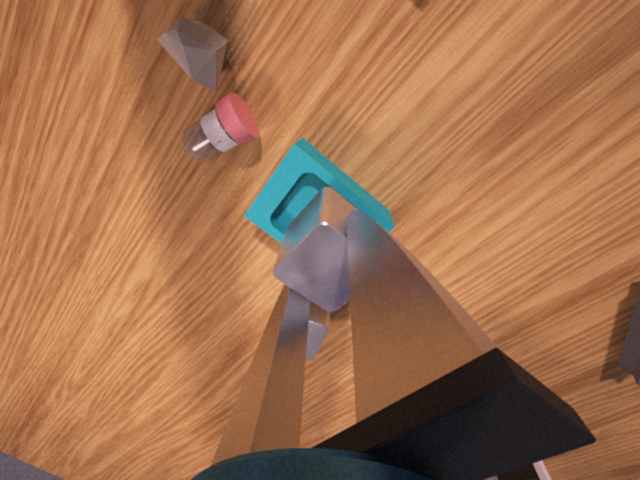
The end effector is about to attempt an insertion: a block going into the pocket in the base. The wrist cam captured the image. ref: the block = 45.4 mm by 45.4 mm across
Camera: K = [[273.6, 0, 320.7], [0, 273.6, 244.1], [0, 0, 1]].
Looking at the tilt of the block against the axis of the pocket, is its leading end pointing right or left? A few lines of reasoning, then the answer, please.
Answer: Leading end at (330, 228)
30 mm back along its center line: (328, 254)
If it were straight, that would be at (326, 249)
The difference has a component of 3.7 px right
At about 1.73 px/mm, that's 3.7 / 1.73 = 2.1 mm
Its rear end leans asin(2.1 / 30) = 4° that way, so its leading end points left
=> Left
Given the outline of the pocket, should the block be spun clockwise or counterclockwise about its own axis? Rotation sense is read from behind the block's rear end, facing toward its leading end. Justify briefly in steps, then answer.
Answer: Across its leading end, its midline runs from (304, 209) to (353, 246)
Matched to the pocket, that would run from (303, 209) to (354, 246)
So it's rolled about 2° clockwise
=> Counterclockwise
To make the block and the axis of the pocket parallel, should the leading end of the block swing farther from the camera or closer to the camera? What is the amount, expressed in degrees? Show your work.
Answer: If it were straight, the block would be seen about 24° from end-on
It's seen about 30° from end-on
Its rear end leans 30 - 24 = 6° farther from the camera, so its leading end points closer to the camera
=> 6 deg farther
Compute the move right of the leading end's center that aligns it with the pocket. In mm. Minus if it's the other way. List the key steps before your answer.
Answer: Leading end at (330, 228), pocket at (313, 217)
Gap along the axis ≈ 16.0 mm
Pushed straight in, it lands at (331, 219)
Its miss has a component of 17.7 px right
Scale that way ≈ 1.38 px/mm
Offset = 17.7 / 1.38 = 12.8 mm
=> -12.8
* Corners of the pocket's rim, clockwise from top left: (306, 167), (364, 214), (319, 261), (265, 221)
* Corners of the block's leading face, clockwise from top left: (326, 184), (376, 226), (333, 265), (284, 230)
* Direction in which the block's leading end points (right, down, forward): [0.05, -0.55, 0.84]
